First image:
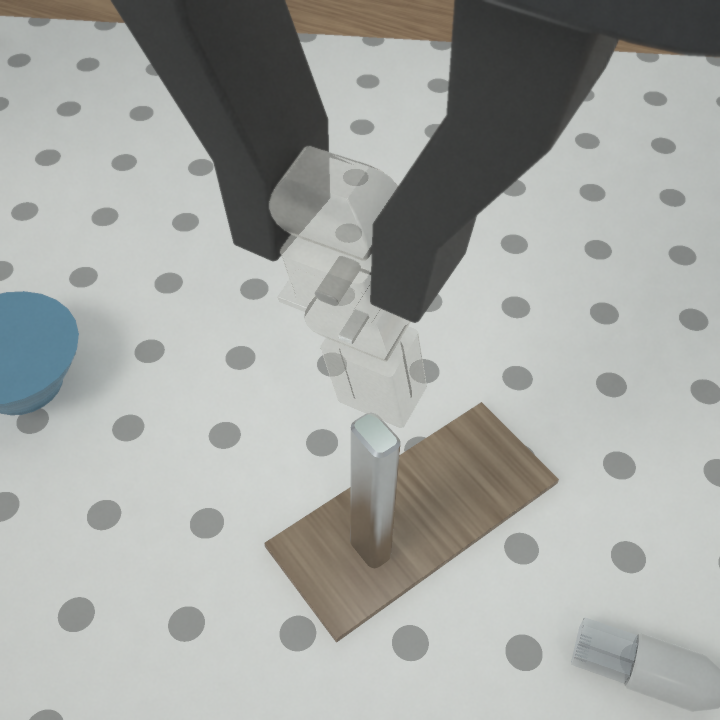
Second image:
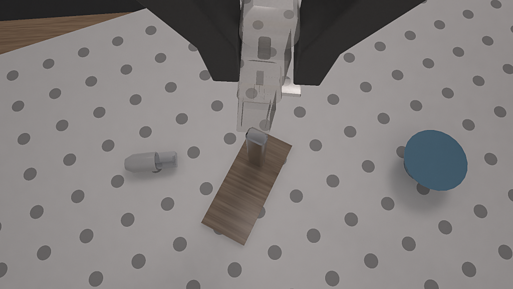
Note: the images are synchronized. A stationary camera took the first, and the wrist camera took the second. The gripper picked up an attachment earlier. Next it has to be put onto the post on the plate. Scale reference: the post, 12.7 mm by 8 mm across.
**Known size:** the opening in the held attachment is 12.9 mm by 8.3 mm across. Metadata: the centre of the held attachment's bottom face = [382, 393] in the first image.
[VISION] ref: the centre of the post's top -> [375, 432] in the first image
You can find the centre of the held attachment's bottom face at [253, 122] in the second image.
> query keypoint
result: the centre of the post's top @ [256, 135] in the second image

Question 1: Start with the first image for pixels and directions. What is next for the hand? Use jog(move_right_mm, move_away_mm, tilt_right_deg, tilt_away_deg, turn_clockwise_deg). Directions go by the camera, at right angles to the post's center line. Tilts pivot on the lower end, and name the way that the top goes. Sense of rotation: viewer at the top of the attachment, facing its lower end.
jog(-1.1, 1.6, 8, 6, 24)
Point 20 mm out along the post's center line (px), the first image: [377, 384]
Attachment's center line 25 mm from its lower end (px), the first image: [367, 333]
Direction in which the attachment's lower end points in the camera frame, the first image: [0.14, 0.52, 0.84]
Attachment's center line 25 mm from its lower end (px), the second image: [258, 94]
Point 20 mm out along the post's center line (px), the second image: [256, 123]
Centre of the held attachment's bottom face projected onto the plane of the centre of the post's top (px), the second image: [253, 134]
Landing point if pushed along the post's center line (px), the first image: [379, 438]
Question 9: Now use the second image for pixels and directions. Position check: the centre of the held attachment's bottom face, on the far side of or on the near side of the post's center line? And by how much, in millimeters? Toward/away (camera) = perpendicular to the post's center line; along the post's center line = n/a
1.0 mm to the far side
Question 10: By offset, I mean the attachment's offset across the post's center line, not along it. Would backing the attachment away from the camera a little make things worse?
Yes
